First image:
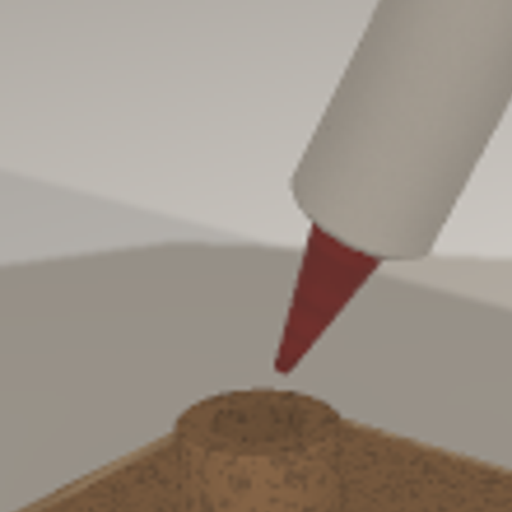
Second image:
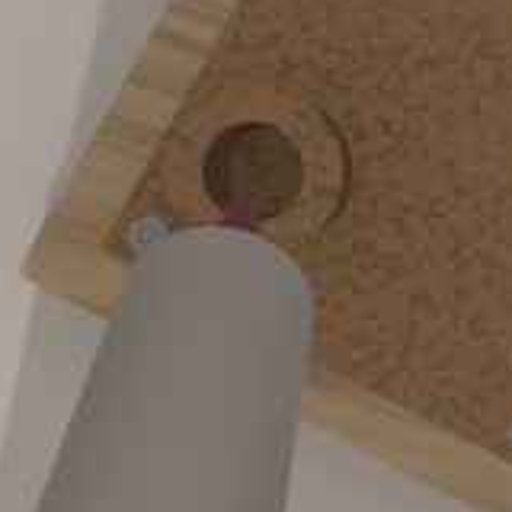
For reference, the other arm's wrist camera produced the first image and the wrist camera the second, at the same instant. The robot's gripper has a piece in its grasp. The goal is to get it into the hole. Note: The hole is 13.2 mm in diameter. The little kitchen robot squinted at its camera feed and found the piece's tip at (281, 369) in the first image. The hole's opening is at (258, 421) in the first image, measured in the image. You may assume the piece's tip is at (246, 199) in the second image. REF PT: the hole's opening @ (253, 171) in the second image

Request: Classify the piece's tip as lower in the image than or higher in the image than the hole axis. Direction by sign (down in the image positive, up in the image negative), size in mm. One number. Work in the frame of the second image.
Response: 3.5

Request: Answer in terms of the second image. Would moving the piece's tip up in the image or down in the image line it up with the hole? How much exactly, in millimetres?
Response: Up, 3.5 mm

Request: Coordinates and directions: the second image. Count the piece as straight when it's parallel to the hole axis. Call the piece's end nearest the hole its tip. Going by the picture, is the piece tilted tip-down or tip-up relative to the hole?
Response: tip-up

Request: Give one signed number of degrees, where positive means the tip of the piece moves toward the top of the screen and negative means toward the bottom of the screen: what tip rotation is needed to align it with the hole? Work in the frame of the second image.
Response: -26
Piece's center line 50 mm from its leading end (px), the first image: (443, 54)
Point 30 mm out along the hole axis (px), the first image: (250, 216)
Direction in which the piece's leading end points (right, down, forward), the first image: [-0.44, 0.76, 0.47]
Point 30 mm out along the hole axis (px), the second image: (220, 172)
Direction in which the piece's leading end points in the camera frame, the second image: [-0.11, -0.46, 0.88]
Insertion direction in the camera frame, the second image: [-0.13, -0.02, 0.99]
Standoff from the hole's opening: 8.0 mm
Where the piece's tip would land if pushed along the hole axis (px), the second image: (254, 198)
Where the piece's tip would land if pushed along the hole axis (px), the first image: (283, 422)
